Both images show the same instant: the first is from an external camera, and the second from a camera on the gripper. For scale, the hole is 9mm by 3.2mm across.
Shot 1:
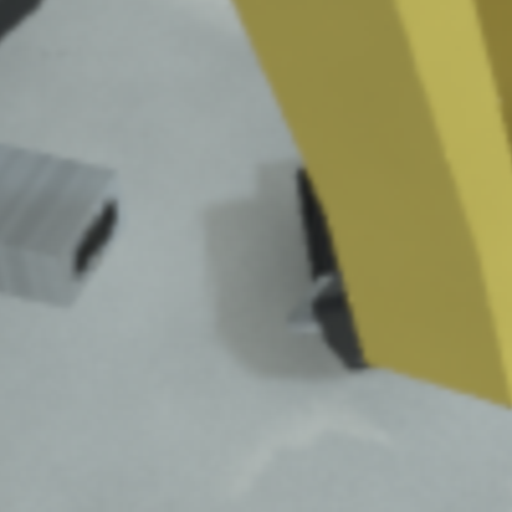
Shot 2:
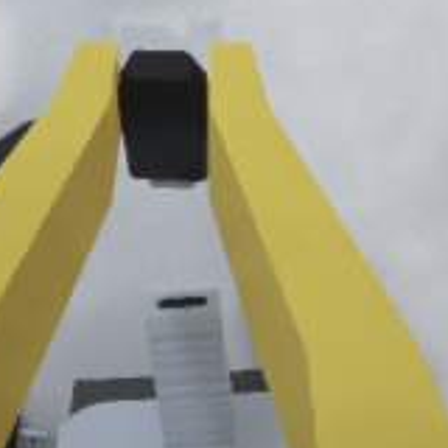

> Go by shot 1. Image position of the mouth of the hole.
(93, 239)

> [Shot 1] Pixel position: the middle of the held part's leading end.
(308, 306)

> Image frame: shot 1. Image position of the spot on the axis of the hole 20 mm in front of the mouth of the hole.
(269, 281)

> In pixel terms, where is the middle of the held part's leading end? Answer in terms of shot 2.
(172, 182)

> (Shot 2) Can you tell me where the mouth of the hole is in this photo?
(182, 302)

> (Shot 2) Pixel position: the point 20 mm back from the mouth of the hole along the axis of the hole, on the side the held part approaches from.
(171, 209)

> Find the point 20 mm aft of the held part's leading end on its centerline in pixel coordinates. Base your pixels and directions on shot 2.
(165, 120)

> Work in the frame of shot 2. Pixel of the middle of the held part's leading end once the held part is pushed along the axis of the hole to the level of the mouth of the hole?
(186, 297)

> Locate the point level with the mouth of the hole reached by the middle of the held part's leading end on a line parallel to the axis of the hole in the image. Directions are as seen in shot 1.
(92, 254)

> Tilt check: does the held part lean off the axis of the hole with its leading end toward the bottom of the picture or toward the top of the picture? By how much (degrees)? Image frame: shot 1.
16.9 degrees down

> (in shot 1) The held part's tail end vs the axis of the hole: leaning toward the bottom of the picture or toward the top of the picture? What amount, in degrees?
16.9 degrees up

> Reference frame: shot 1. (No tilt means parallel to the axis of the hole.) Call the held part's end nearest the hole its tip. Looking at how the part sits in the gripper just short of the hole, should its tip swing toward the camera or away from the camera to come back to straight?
Its tip should swing 25.4° toward the camera.
